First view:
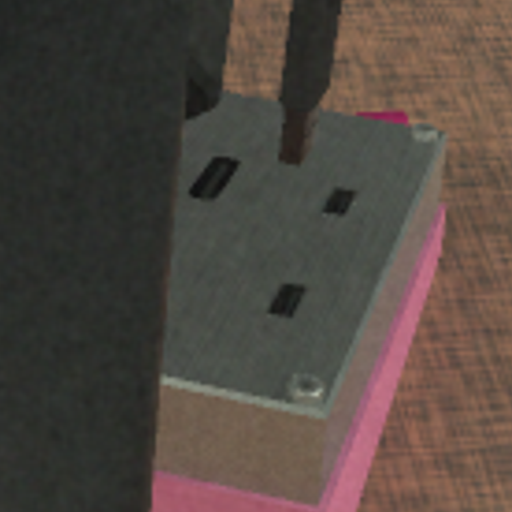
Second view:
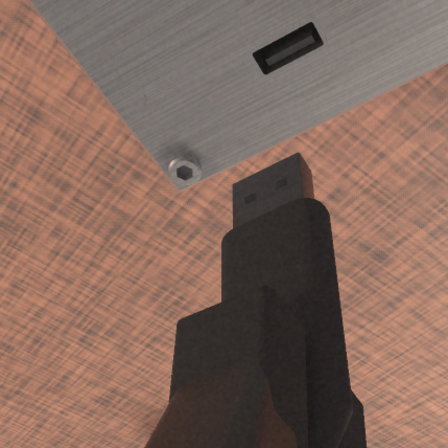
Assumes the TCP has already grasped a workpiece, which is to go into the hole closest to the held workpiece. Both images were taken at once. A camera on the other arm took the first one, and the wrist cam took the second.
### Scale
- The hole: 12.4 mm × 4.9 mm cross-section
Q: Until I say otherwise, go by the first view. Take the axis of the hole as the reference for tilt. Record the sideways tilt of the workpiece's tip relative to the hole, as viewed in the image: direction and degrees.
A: Left, 2°
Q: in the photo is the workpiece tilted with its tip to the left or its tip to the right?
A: left
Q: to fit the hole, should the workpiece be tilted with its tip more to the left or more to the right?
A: right
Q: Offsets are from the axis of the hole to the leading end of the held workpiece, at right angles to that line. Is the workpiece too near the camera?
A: Yes
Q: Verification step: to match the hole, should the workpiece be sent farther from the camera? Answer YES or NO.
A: YES
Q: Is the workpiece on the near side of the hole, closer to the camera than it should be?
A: Yes
